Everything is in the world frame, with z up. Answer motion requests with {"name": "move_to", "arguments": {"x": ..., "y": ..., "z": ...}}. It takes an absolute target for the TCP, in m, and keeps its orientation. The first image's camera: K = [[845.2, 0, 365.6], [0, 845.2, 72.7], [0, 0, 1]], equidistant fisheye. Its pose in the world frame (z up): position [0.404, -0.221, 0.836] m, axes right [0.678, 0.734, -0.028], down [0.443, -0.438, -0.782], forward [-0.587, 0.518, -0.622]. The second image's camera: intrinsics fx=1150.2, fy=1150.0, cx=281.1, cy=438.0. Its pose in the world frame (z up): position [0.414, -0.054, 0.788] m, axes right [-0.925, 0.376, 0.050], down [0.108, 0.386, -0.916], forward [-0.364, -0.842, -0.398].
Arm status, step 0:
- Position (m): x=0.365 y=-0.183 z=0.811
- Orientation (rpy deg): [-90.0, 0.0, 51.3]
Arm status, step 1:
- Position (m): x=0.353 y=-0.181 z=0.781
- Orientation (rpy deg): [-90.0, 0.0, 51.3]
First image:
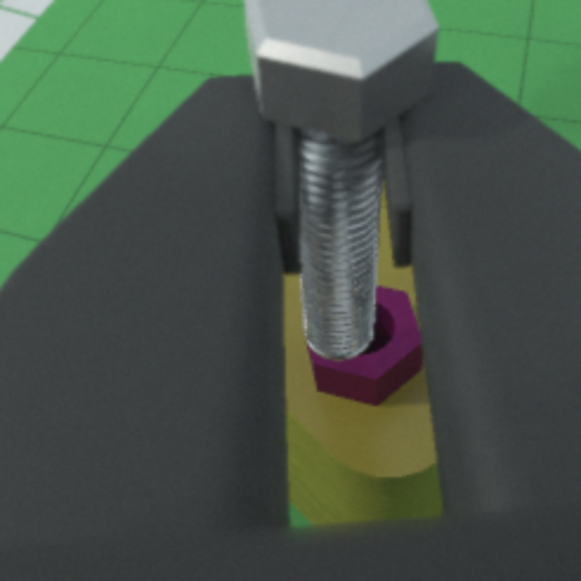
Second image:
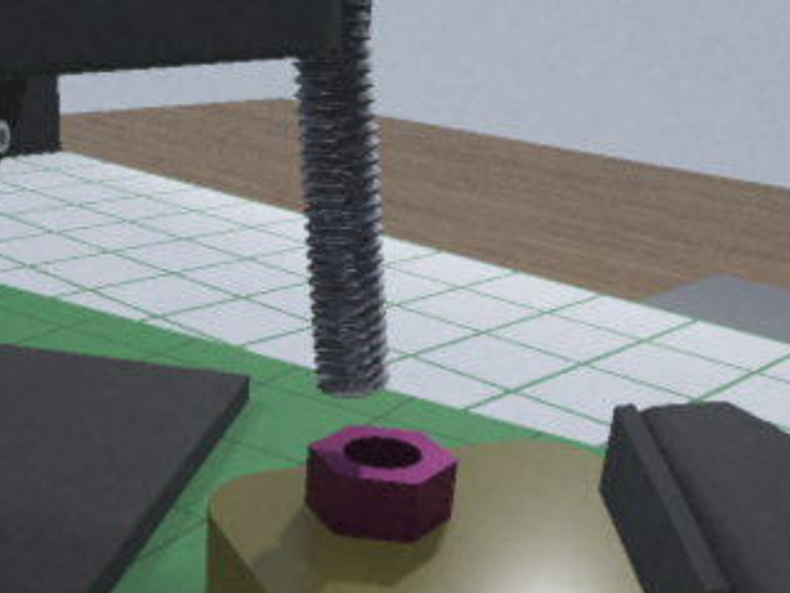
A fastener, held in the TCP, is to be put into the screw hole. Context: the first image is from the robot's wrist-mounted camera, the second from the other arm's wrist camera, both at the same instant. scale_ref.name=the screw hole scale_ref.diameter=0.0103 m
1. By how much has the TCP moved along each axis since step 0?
x=-0.012 y=0.002 z=-0.030

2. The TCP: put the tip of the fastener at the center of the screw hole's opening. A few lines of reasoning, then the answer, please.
Now at x=0.353 y=-0.181 z=0.781
Move by x=-0.002 y=0.006 z=-0.007
x: 0.353 - 0.002 = 0.351
y: -0.181 + 0.006 = -0.175
z: 0.781 - 0.007 = 0.774
So: {"name": "move_to", "arguments": {"x": 0.351, "y": -0.175, "z": 0.774}}
